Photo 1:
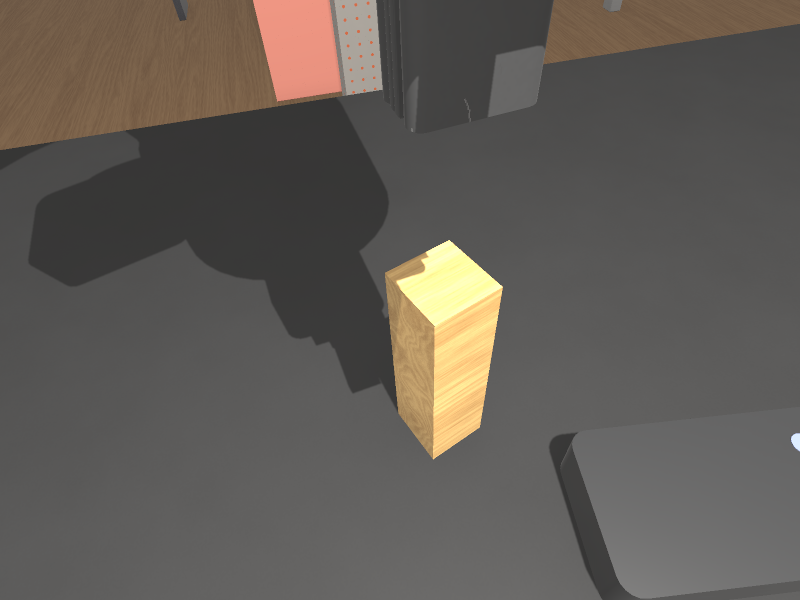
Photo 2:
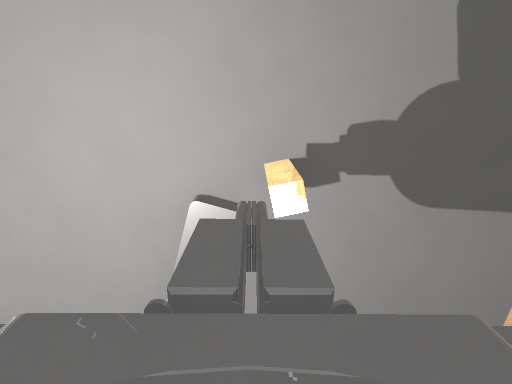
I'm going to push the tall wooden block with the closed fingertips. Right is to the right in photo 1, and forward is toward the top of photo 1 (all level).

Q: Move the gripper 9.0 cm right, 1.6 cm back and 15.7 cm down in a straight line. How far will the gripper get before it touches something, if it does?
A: About 14.3 cm
